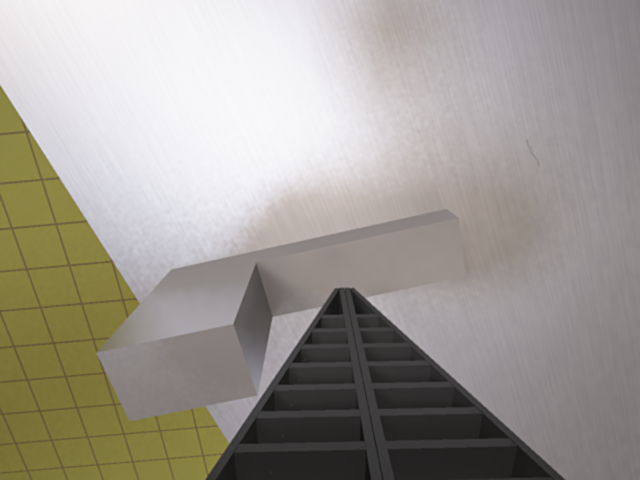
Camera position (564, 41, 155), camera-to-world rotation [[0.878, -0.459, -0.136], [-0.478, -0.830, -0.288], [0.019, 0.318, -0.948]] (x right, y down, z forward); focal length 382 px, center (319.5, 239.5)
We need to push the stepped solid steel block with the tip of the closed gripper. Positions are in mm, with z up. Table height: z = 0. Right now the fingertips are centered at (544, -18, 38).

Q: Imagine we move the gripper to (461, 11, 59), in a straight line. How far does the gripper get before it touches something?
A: About 22 mm

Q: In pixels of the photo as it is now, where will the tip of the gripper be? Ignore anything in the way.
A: (56, 379)

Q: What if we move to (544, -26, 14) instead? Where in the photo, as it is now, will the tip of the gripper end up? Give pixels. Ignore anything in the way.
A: (347, 288)

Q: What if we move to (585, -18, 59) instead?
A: (482, 273)
